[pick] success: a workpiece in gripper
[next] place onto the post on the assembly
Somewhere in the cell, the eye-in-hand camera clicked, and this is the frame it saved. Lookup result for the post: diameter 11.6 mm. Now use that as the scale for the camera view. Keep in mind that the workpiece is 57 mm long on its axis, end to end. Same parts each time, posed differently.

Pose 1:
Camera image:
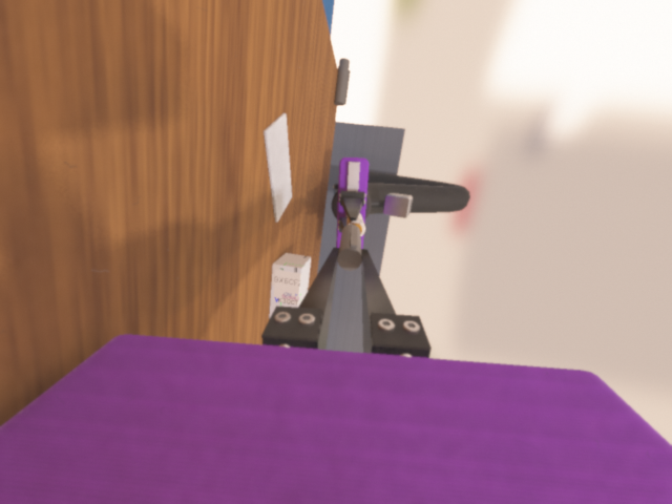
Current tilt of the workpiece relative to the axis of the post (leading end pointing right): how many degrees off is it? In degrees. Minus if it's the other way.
1

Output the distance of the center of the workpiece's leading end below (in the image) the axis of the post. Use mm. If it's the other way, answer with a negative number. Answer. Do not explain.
-0.6

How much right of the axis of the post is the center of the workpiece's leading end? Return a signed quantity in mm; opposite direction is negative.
-4.7

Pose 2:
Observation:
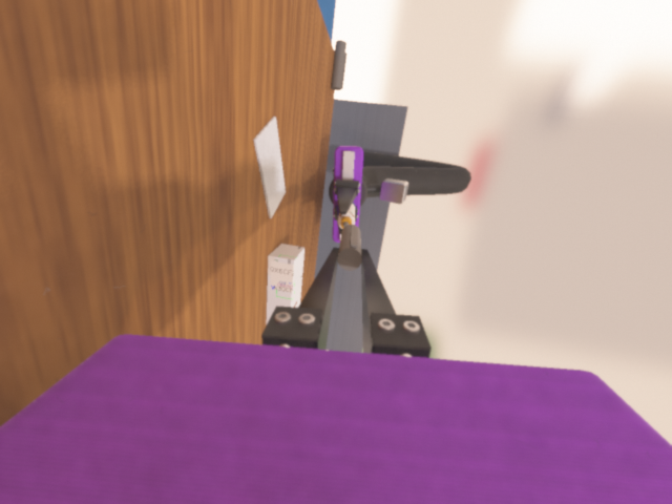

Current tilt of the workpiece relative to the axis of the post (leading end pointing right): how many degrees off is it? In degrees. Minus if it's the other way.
0

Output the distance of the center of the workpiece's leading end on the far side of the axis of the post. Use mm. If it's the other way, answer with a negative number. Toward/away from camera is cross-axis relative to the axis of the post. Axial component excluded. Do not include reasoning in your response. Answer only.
-1.2

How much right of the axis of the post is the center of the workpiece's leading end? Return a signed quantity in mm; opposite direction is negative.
5.6

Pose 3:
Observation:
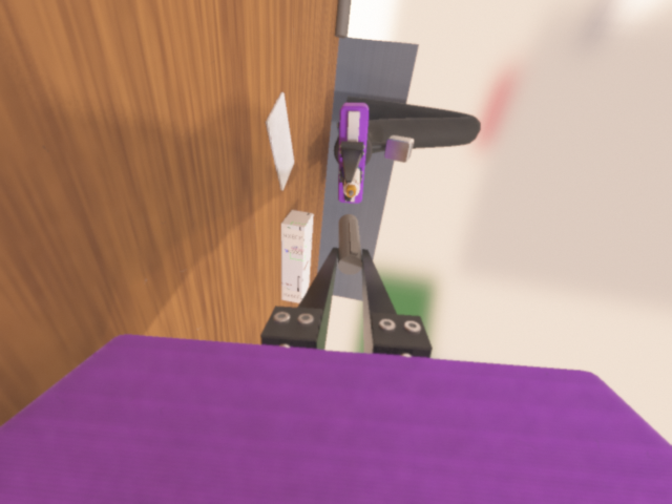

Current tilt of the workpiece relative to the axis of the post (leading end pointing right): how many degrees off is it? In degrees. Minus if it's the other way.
-4

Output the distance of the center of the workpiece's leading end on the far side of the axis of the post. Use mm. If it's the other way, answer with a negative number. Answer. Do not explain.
1.5
